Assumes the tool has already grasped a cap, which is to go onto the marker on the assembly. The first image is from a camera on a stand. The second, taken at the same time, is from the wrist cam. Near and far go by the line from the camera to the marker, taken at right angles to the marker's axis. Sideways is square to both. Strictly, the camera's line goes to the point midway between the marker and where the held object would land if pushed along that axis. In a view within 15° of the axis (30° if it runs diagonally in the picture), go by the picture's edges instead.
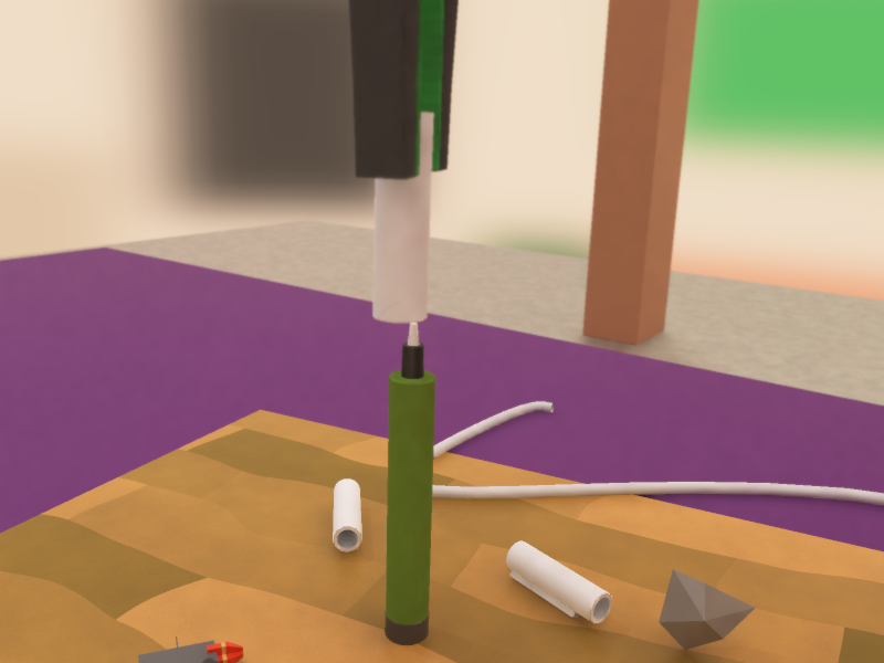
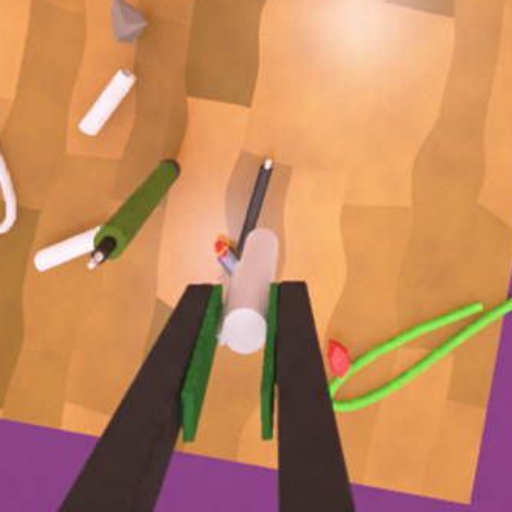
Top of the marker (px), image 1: (413, 323)
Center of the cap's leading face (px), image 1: (399, 317)
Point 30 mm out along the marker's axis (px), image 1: (415, 232)
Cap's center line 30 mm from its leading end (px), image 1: (403, 186)
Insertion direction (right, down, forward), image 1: [-0.03, 0.97, 0.26]
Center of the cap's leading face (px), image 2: (261, 244)
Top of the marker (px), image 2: (90, 265)
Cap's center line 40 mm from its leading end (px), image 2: (247, 316)
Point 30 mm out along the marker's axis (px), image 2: (52, 312)
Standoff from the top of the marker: 21.5 mm
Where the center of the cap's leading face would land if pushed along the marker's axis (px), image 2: (265, 218)
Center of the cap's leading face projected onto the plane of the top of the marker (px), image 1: (398, 404)

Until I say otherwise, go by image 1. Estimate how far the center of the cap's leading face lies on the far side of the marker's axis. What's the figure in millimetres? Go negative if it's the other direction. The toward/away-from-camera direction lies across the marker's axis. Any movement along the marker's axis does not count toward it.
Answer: -77.6

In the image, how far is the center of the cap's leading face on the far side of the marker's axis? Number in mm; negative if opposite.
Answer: -77.6

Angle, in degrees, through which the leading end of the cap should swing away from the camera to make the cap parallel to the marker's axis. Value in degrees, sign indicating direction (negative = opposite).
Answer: +2

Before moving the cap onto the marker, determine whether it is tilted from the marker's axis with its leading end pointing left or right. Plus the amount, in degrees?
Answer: 0°

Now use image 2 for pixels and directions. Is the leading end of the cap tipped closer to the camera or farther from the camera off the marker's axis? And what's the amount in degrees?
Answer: Closer, 1°
